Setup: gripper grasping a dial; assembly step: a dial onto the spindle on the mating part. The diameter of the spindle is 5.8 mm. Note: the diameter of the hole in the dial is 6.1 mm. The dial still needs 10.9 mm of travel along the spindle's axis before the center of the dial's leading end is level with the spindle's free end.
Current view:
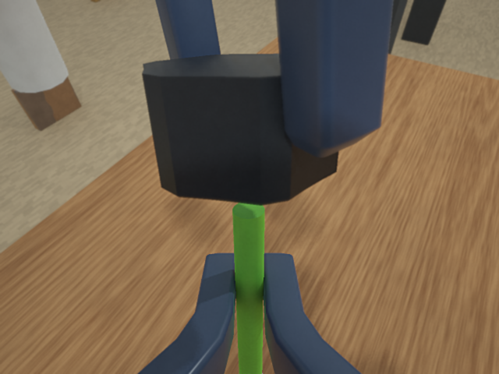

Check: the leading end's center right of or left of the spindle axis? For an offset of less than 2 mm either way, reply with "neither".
neither
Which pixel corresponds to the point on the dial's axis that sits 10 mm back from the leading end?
x=242, y=94
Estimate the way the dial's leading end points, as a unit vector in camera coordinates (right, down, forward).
[0.03, 0.89, 0.45]
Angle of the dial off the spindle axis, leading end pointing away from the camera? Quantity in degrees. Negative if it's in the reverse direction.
-2
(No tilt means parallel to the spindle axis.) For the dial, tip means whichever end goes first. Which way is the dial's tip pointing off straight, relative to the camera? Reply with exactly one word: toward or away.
toward
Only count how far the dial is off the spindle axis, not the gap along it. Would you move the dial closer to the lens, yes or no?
No
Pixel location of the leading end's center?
x=245, y=162
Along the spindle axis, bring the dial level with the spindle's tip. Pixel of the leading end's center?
x=246, y=222
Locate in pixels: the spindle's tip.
x=248, y=209
